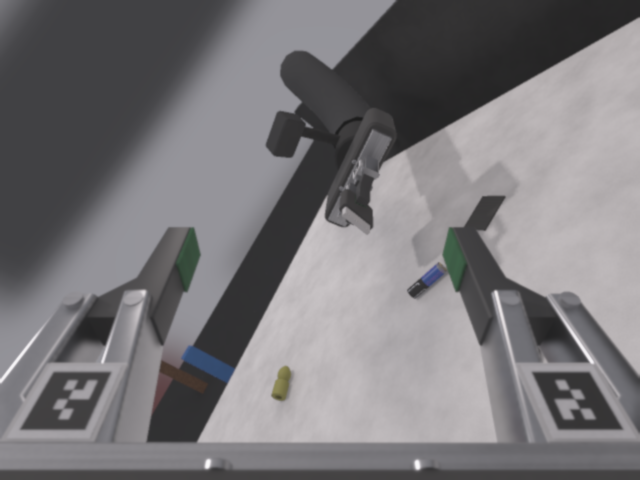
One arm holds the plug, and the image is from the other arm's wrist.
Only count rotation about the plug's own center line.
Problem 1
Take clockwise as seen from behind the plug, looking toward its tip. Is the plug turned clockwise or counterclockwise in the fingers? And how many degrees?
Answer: 17° counterclockwise
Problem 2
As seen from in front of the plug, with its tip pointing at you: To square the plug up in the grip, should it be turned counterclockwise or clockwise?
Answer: counterclockwise
